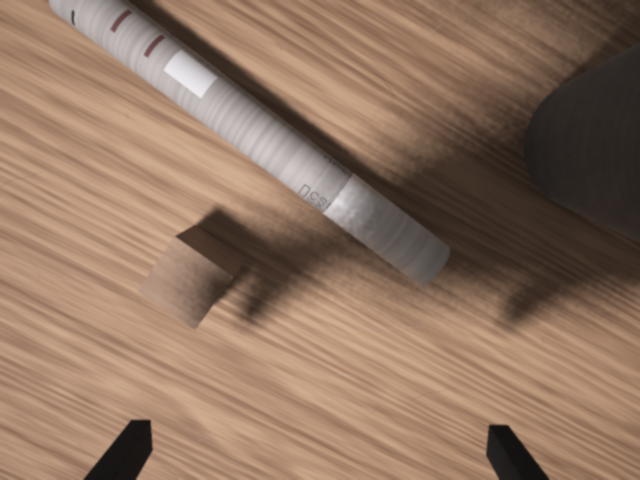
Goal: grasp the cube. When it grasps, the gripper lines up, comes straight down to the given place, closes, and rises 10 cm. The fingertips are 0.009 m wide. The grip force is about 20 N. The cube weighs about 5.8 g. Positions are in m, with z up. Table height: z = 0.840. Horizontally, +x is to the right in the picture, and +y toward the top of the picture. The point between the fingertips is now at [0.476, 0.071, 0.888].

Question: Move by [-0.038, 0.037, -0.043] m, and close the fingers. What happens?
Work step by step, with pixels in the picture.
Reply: Open fingertips: [81, 258] and [337, 262]
Their height above the table: 0.006 m
Way in: clear.
The fingers overlap it by 0.016 m from their tips.
Width at the pads: 0.027 m
Once gripped, the pads press on it about 10° from head-on.
Weight: about 5.8 g
Center of mass: [195, 274], 0.004 m horizontally from the middle of where it's gripped
The pads can hold that.
Answer: It's held firmly, and lifts cleanly.
